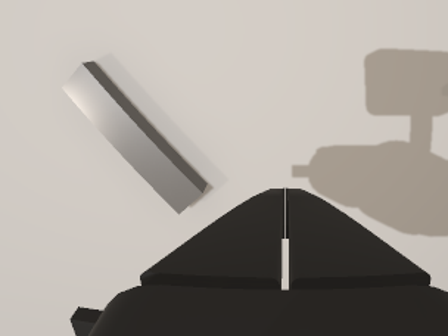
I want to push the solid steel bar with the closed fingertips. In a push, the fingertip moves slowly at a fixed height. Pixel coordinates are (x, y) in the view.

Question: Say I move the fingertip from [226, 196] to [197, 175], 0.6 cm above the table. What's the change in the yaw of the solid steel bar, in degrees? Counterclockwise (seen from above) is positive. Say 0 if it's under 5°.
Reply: 0
